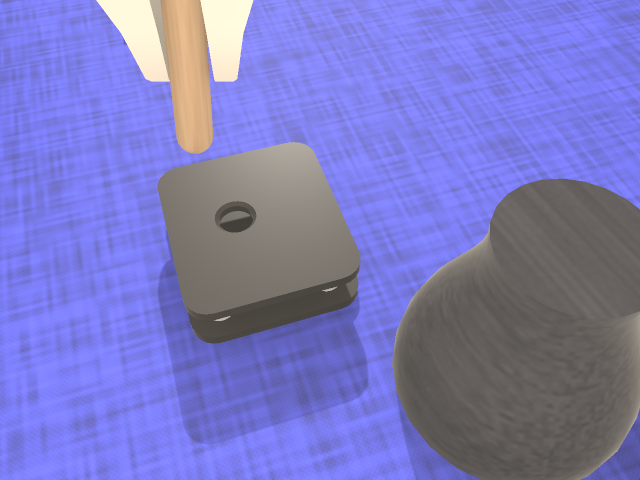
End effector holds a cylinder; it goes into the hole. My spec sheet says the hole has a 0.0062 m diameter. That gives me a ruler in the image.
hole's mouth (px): (235, 216)
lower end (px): (196, 149)
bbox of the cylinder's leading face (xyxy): [187, 144, 204, 154]
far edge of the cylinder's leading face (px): (195, 144)
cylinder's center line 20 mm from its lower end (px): (185, 27)
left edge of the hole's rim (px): (218, 220)
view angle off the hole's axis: 40.1 degrees
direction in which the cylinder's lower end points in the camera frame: [-0.08, 0.66, 0.74]
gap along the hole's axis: 20 mm
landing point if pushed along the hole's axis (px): (213, 229)
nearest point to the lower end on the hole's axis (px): (221, 136)
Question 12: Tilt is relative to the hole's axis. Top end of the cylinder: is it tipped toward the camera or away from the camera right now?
away
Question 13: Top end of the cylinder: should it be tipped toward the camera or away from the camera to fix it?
toward
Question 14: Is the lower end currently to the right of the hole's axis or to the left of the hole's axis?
left
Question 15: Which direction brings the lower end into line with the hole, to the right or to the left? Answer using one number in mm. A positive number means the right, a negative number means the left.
4
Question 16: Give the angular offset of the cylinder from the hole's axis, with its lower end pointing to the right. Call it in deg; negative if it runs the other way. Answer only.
-5.4
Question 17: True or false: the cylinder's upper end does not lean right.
false
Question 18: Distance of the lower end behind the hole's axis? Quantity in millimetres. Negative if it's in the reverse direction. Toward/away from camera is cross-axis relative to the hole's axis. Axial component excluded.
-2
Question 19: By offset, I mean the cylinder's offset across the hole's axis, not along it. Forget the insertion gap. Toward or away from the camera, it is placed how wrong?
Too much toward the camera
